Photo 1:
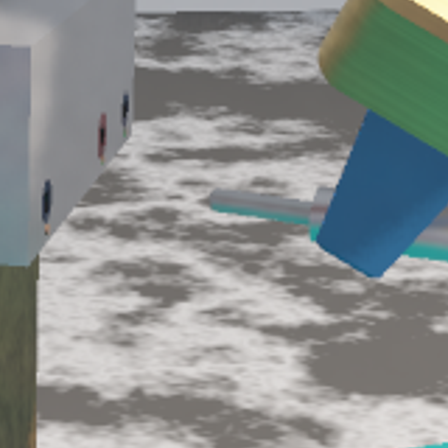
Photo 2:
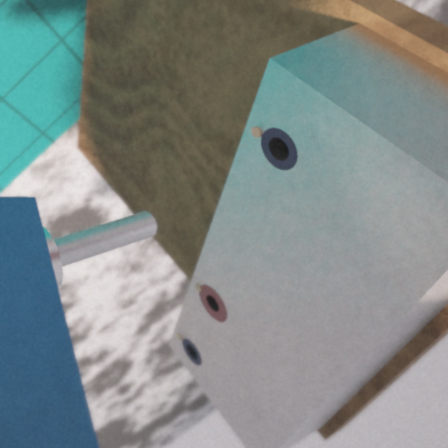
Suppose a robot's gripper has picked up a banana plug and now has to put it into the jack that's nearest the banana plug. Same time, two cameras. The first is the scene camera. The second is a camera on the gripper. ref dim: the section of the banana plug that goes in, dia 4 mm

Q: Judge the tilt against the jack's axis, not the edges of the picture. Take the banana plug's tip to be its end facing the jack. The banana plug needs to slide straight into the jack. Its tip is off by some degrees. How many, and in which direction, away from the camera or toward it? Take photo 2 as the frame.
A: 6.8 degrees, away from the camera.
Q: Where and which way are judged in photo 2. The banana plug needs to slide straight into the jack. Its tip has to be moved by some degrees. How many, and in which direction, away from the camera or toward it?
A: 6.8 degrees, toward the camera.
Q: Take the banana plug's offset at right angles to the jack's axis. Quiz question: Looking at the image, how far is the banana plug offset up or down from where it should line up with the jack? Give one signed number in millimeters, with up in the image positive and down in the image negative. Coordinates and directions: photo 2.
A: -2.2 mm
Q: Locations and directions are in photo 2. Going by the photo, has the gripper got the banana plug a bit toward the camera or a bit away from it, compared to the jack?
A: A bit toward the camera, 1.2 mm.
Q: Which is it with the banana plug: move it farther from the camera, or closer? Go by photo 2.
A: Move it farther from the camera, 1.2 mm.
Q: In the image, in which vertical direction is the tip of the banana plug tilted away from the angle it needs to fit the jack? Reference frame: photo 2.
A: Down
